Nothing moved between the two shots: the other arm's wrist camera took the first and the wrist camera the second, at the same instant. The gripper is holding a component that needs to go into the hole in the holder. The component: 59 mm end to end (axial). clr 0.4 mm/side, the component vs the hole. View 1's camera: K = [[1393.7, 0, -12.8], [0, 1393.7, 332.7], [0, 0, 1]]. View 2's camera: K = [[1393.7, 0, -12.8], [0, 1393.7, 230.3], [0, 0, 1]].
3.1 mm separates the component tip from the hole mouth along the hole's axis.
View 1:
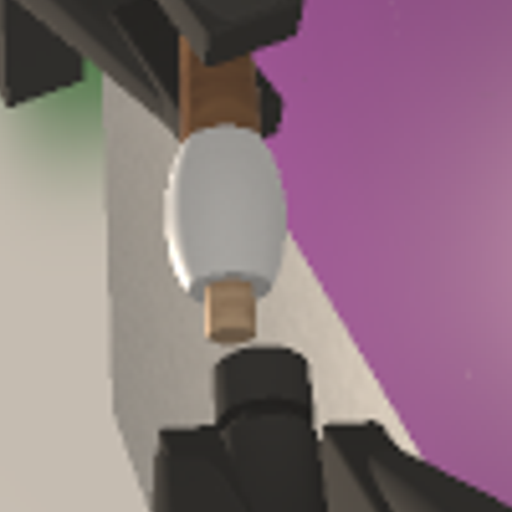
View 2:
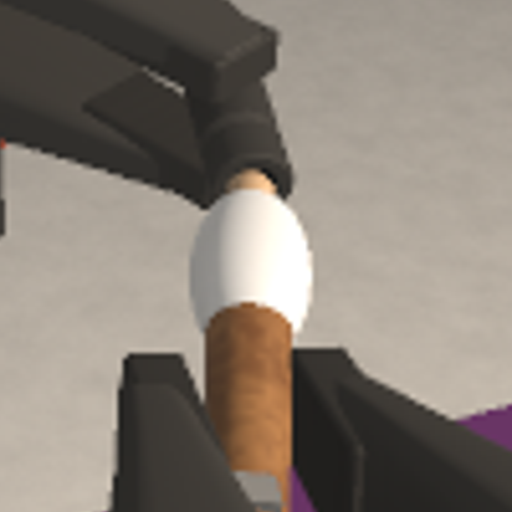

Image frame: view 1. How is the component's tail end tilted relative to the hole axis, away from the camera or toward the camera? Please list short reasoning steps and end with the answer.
Tip at (231, 336)
20 mm back along its center line: (222, 160)
If it were straight, that would be at (216, 179)
The difference has a component of 20.7 px toward the camera
At about 5.86 px/mm, that's 20.7 / 5.86 = 3.5 mm
Its tail end leans asin(3.5 / 20) = 10° that way, so its tip points away from the camera
=> toward
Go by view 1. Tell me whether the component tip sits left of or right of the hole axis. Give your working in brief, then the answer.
Tip at (231, 336), hole at (259, 368)
Gap along the axis ≈ 3.1 mm
Pushed straight in, it lands at (234, 362)
Its miss has a component of 24.8 px left
Scale that way ≈ 10.22 px/mm
Offset = 24.8 / 10.22 = 2.4 mm
=> left
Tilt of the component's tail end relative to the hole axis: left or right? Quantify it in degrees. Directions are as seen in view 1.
right, 3°
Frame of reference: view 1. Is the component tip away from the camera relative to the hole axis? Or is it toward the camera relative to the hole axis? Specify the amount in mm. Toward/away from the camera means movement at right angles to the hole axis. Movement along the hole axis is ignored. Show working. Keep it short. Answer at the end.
View 1: tip at (231, 336), hole at (259, 368)
View 2: tip at (250, 188), hole at (252, 188)
Let g be the gap along the axis, d the offset away from view 1's camera, and s the offset to the right in view 1
s ≈ -2.4 mm
In view 1 it looks 3.5 mm out along the axis: 0.86 g - 0.51 d - 0.01 s = 3.5
In view 2 it looks -0.2 mm across the axis (right is positive): 0.88 d - 0.47 s = -0.2
Solving: g = 3.1 mm, d = -1.5 mm
=> toward, 1.5 mm
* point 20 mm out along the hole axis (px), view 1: (242, 208)
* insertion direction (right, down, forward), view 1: [-0.01, 0.84, -0.54]
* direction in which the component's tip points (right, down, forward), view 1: [-0.02, 0.93, -0.37]
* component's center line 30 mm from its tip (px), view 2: (248, 397)
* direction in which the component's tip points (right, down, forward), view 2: [0.14, -0.68, 0.72]
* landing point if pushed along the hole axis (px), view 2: (244, 170)
